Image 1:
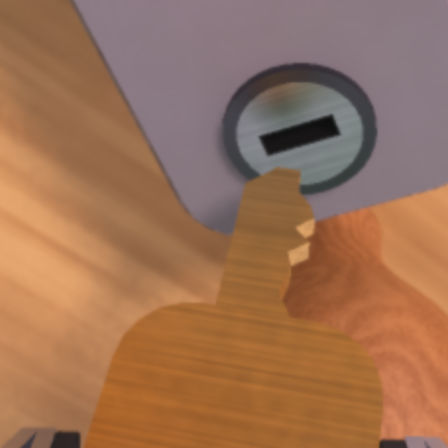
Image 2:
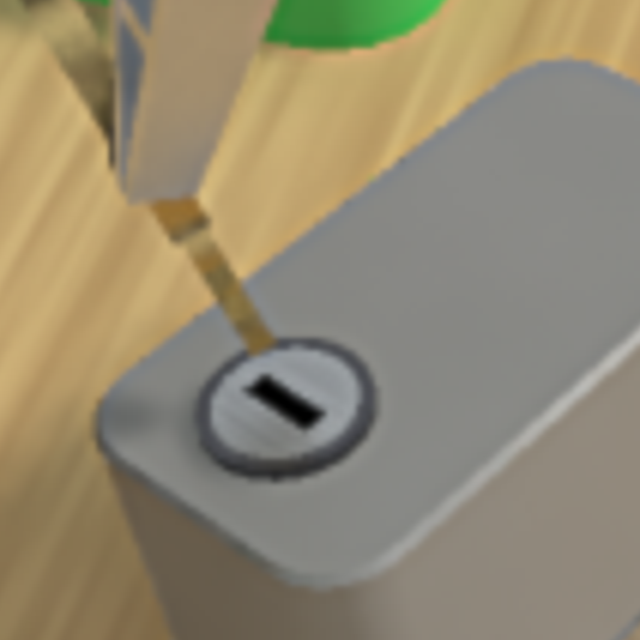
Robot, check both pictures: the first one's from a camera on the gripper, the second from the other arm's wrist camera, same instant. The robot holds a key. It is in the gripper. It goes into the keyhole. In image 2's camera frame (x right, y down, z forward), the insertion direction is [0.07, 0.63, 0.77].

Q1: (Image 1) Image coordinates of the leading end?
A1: (288, 176)
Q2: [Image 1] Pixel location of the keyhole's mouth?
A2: (299, 135)
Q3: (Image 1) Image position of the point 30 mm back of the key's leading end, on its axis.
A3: (236, 430)
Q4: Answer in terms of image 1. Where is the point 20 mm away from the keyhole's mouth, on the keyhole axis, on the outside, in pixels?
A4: (303, 252)
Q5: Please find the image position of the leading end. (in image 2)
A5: (261, 344)
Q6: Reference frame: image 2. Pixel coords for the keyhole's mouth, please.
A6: (285, 402)
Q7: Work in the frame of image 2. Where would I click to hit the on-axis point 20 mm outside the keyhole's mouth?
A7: (243, 252)
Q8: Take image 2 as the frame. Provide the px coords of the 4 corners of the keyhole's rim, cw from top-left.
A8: (241, 391), (265, 372), (329, 413), (305, 433)
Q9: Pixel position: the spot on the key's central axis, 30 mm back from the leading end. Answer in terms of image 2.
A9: (109, 99)
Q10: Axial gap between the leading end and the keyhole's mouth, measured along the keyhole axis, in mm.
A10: 7.3 mm
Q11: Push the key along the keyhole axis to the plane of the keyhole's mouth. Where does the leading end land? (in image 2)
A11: (275, 395)
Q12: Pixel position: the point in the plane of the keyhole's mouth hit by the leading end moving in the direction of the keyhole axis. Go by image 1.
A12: (287, 138)
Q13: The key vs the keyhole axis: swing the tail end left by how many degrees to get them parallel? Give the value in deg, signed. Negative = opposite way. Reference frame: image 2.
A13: -13
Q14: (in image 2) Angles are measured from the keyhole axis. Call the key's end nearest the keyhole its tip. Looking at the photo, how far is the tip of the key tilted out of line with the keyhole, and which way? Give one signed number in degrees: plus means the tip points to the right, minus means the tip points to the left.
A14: 13°
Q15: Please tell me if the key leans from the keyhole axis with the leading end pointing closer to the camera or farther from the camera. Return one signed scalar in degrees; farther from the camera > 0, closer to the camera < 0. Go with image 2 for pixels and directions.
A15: -7
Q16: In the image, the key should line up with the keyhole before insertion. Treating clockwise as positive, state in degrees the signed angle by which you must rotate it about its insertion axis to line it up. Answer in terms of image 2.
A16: -22°
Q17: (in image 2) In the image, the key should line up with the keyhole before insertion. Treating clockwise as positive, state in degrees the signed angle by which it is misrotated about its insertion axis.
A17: +22°
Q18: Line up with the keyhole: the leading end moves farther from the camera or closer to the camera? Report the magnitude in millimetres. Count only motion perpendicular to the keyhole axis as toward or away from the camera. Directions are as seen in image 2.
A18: closer, 1.2 mm
